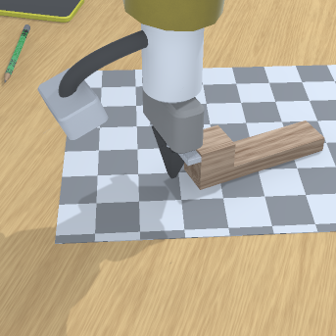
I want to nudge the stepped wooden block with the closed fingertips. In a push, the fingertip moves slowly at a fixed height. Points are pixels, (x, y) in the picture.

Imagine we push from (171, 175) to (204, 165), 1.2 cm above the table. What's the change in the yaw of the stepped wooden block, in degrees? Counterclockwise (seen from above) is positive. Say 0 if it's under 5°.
0

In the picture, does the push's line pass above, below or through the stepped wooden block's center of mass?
Through it

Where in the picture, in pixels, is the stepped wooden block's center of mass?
(242, 152)
